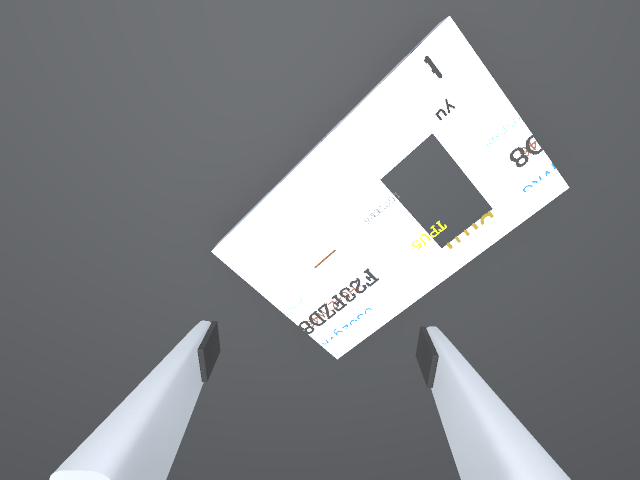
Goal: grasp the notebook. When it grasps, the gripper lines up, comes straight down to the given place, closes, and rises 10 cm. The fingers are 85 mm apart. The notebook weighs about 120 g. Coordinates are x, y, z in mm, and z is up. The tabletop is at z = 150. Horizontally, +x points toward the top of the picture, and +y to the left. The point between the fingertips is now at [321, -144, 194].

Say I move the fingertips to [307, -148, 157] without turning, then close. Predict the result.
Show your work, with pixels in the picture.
Open fingertips: [249, 315] and [405, 319]
Their height above the table: 7 mm
Way in: clear.
The fingers overlap it by 5 mm from their tips.
They meet a corner or a slope.
That's too steep for friction to hold.
Answer: It slips out as the fingers close.

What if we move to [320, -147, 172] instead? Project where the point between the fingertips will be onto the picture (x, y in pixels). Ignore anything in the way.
[324, 311]

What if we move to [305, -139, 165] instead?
[310, 327]
